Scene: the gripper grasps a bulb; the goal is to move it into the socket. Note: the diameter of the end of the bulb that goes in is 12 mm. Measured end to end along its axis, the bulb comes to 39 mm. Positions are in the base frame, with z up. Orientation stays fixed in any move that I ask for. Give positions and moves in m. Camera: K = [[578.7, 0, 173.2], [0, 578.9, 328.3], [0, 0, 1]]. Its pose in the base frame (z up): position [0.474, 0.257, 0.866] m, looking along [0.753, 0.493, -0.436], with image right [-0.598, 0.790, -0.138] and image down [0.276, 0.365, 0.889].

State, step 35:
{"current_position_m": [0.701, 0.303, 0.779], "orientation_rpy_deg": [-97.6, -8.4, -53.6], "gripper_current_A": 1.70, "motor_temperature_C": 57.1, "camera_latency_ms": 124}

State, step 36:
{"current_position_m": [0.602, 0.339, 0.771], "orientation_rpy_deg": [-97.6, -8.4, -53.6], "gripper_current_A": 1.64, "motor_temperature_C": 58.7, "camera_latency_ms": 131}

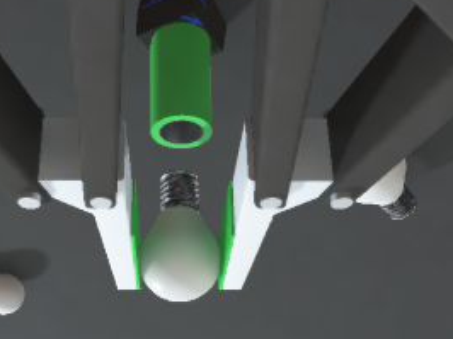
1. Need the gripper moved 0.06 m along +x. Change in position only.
[0.060, 0.000, 0.000]
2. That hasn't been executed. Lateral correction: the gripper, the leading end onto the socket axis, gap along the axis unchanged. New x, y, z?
[0.593, 0.333, 0.774]
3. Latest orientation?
[-97.6, -8.4, -53.6]
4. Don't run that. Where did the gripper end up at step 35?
[0.701, 0.303, 0.779]
